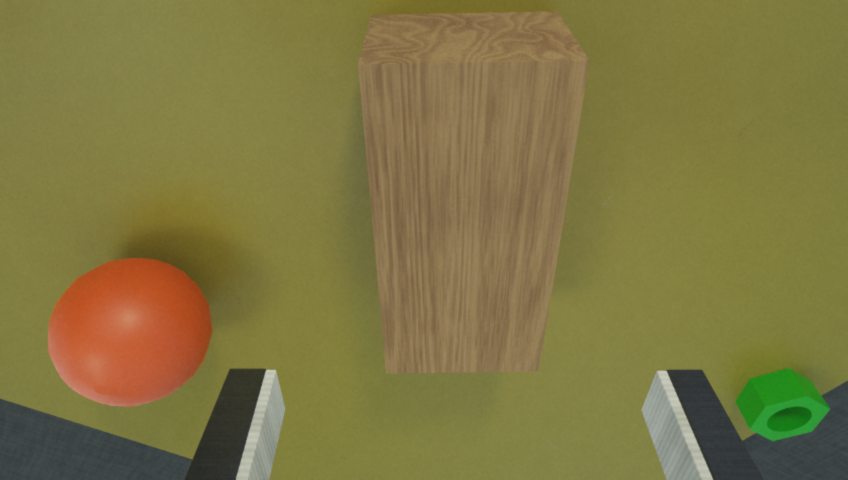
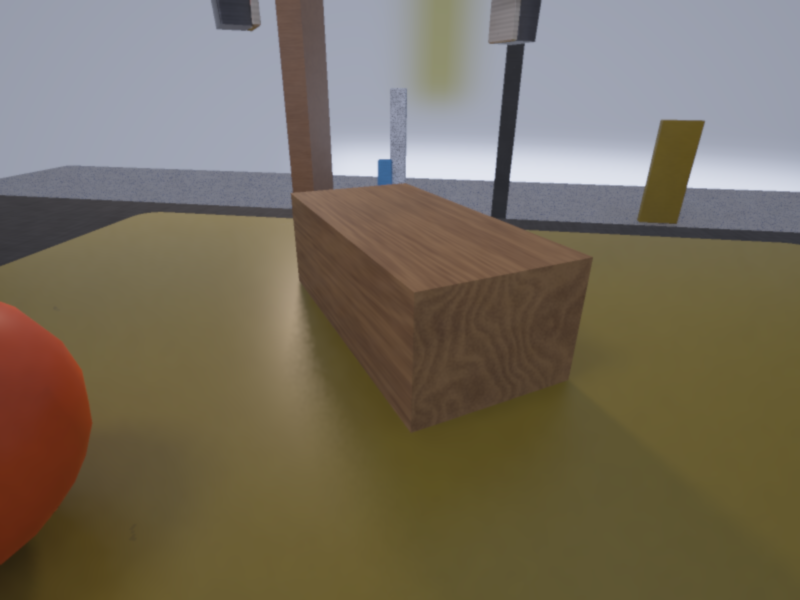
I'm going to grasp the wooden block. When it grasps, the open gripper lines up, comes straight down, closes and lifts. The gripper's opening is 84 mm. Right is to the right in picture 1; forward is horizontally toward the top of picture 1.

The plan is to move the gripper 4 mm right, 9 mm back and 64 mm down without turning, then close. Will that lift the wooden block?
Yes.

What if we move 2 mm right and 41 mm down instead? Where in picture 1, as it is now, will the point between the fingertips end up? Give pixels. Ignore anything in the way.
(461, 271)

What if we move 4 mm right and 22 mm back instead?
(477, 445)
